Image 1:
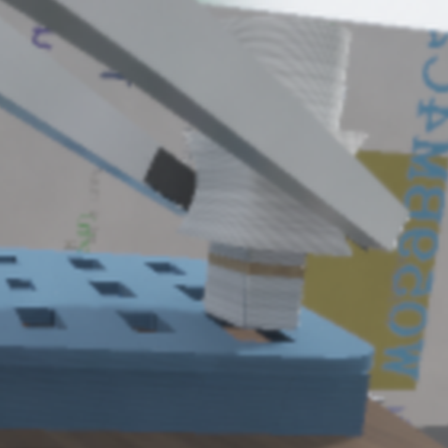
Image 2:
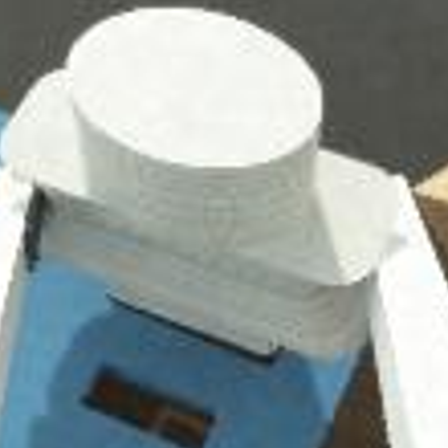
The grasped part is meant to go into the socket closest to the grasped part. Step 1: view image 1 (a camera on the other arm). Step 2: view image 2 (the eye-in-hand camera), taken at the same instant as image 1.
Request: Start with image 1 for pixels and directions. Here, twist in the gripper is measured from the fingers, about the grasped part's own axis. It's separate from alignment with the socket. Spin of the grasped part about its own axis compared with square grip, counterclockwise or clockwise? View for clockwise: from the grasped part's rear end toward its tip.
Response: Clockwise
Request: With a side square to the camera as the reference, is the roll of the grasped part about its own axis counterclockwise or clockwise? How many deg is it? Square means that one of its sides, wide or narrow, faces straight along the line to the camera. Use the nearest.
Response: 17° counterclockwise
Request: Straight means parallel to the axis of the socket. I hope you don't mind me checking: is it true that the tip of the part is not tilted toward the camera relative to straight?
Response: No
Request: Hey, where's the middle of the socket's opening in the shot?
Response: x=246, y=326
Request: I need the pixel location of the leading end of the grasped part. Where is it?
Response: x=247, y=320
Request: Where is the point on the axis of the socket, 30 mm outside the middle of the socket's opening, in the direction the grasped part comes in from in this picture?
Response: x=265, y=149
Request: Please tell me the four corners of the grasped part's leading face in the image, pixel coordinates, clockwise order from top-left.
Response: x=204, y=310, x=253, y=313, x=296, y=331, x=241, y=327
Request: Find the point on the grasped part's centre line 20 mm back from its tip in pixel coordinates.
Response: x=259, y=203
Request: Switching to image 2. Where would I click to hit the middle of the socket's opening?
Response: x=202, y=305
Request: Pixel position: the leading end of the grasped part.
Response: x=202, y=301
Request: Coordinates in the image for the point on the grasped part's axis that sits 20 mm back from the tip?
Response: x=199, y=223
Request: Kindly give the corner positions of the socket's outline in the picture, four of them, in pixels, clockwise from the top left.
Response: x=136, y=245, x=299, y=311, x=272, y=369, x=105, y=299
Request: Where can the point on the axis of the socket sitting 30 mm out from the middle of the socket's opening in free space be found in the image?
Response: x=210, y=193
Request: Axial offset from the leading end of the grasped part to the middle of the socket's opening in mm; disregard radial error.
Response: 1.1 mm
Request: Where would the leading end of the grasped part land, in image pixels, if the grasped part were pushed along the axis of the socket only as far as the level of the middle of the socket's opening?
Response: x=202, y=304
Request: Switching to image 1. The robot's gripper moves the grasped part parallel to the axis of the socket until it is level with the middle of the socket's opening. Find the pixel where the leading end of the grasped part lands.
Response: x=247, y=326
